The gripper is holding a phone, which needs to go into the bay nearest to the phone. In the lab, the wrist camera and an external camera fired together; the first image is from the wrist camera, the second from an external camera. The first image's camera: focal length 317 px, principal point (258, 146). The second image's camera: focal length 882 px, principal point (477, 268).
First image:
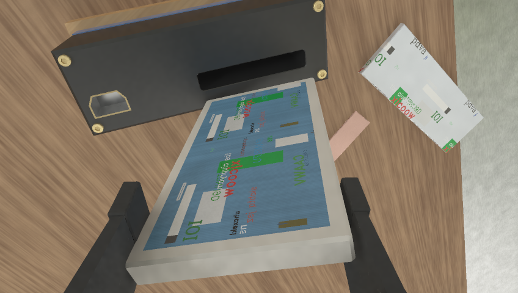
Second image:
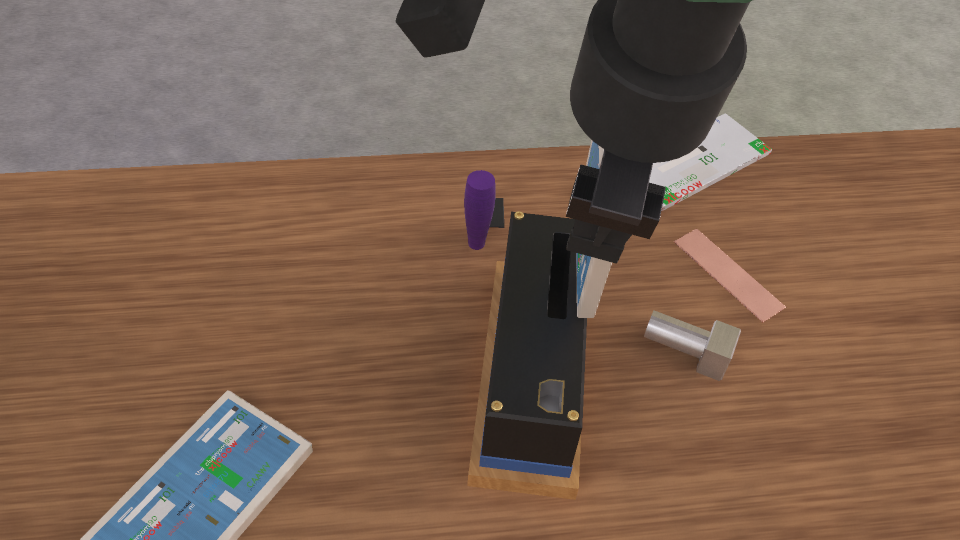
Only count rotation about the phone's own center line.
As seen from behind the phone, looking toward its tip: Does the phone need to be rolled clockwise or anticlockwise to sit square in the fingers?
clockwise
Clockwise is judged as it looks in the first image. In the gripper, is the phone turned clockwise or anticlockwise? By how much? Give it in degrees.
anticlockwise, 13.4°
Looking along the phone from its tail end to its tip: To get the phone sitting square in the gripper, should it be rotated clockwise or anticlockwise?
clockwise
